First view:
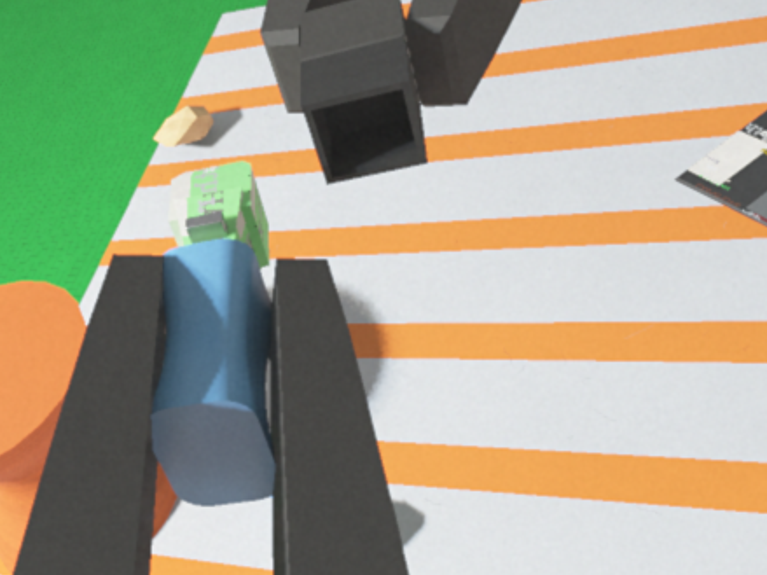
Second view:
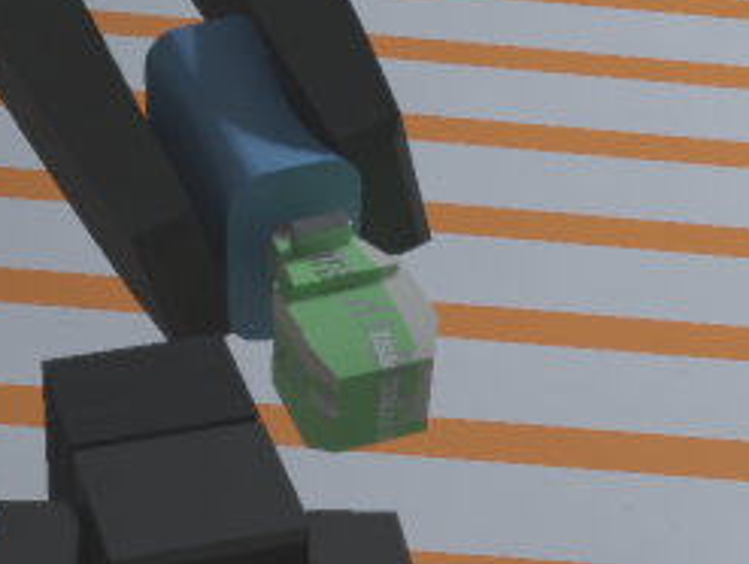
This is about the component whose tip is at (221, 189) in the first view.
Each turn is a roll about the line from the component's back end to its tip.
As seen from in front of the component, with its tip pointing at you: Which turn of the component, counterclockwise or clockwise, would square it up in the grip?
Counterclockwise
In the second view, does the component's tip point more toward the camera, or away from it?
Toward
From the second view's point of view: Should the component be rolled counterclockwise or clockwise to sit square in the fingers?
Counterclockwise
